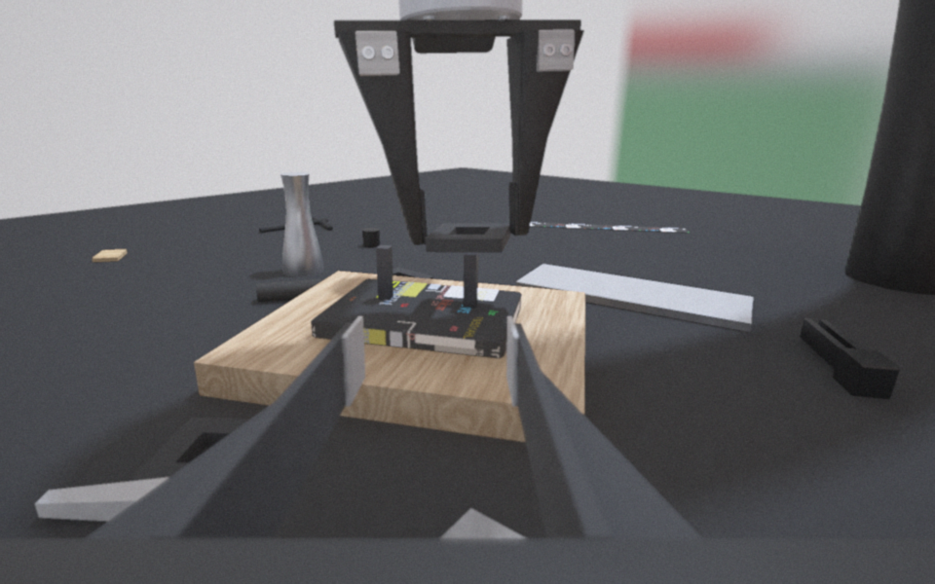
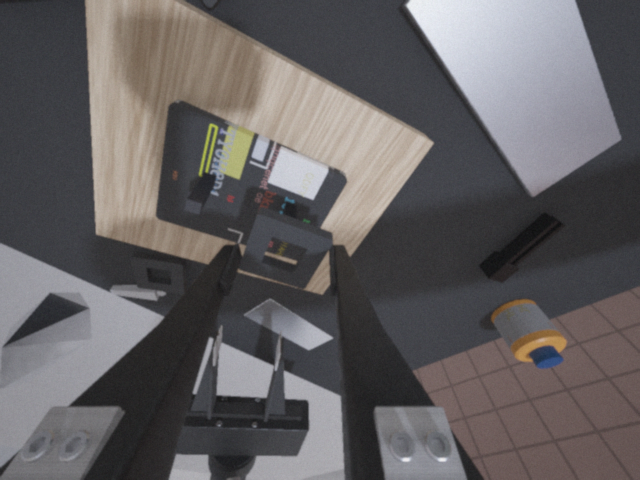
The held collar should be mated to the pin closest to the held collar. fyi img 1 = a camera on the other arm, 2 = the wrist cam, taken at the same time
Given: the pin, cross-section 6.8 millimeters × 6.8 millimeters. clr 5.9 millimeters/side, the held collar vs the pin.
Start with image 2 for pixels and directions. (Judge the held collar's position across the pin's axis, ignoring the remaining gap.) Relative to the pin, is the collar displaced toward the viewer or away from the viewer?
Away from the viewer

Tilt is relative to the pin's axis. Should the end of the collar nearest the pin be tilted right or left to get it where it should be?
left

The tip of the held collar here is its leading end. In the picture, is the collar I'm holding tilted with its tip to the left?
No

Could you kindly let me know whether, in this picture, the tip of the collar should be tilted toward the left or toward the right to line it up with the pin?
The tip should be tilted toward the left.

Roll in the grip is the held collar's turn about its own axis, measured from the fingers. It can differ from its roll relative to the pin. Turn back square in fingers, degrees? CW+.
-24°

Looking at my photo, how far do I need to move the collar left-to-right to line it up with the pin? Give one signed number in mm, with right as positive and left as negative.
+1.0 mm

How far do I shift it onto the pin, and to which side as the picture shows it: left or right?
1.0 mm to the right

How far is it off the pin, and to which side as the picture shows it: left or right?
1.0 mm to the left
